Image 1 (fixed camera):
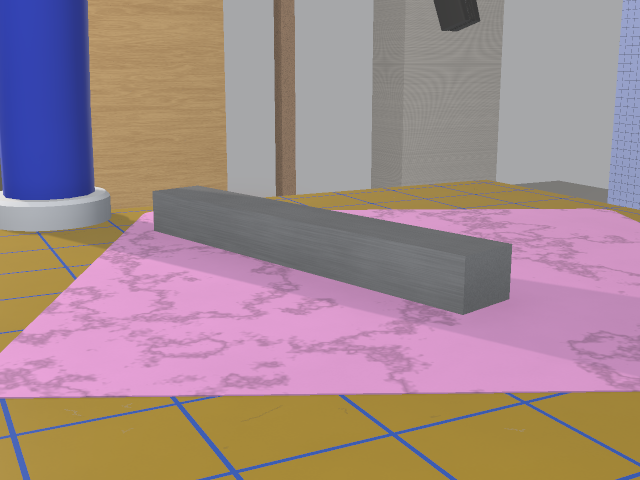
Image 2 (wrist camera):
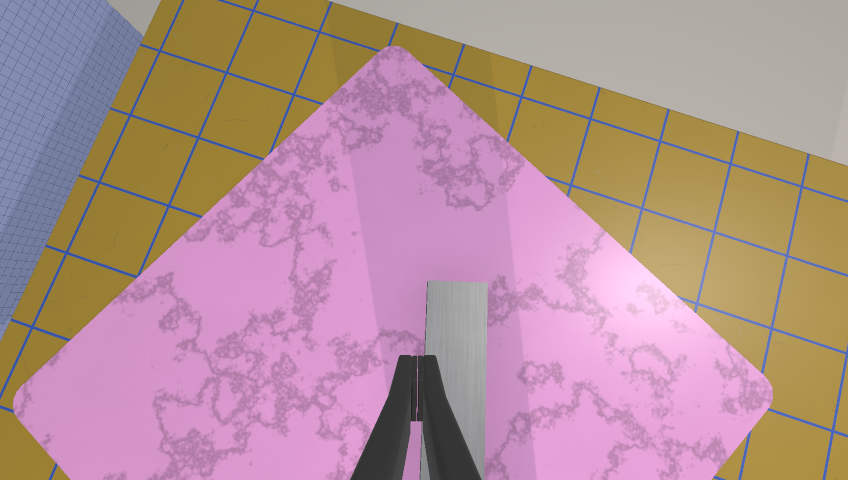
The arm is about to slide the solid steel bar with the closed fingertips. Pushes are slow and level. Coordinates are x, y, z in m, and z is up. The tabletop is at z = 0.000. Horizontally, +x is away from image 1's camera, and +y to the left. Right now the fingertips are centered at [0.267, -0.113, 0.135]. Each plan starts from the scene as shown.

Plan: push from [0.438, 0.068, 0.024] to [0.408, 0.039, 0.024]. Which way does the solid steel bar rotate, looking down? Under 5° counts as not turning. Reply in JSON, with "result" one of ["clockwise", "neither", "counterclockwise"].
{"result": "neither"}

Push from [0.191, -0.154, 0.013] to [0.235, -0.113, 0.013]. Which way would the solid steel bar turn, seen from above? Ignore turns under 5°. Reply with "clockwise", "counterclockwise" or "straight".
straight

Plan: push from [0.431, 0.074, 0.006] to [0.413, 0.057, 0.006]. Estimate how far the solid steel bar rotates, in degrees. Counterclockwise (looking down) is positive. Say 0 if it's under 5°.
0

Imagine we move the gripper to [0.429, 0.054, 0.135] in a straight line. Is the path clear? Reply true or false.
true

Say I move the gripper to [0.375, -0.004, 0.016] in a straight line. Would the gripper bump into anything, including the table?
Yes
